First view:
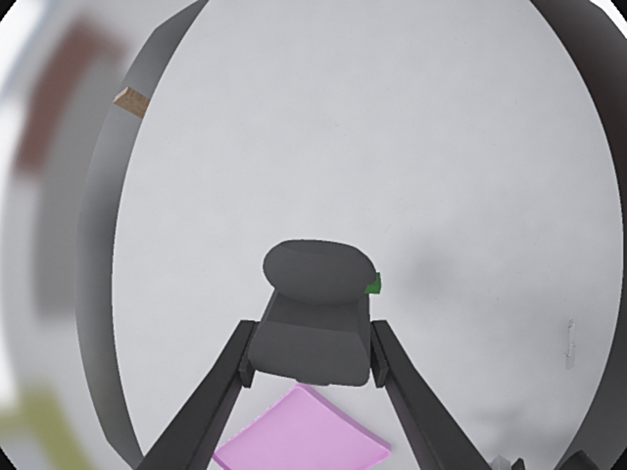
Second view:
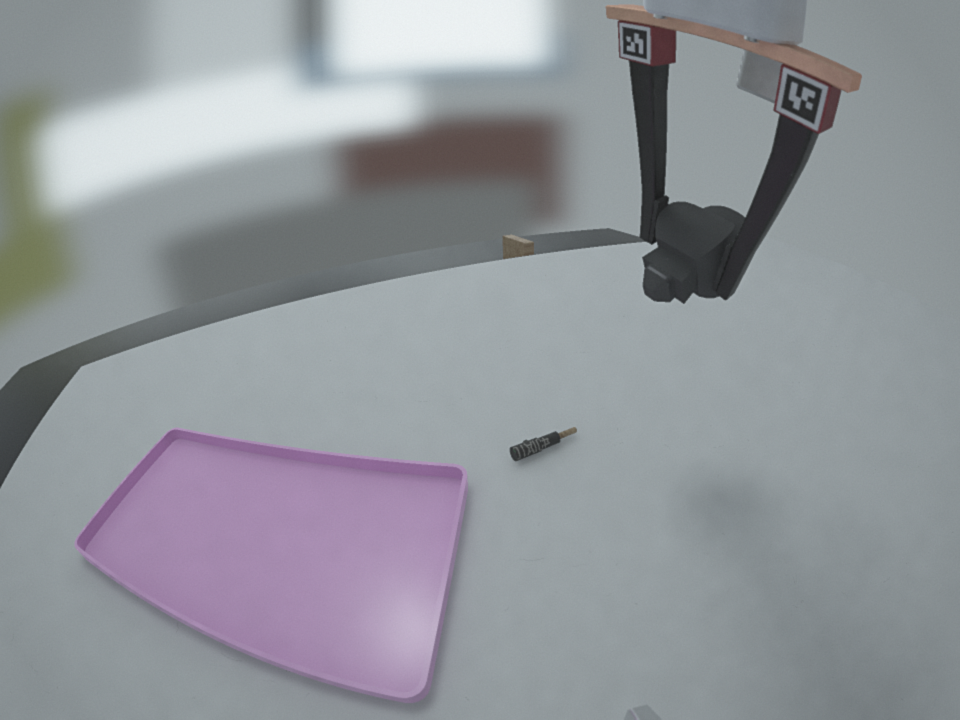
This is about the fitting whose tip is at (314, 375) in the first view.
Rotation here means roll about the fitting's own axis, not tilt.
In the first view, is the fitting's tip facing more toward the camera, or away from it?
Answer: away

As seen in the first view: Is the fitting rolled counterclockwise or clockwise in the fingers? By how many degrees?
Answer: 9° clockwise

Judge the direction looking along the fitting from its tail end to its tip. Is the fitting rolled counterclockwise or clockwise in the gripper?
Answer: clockwise
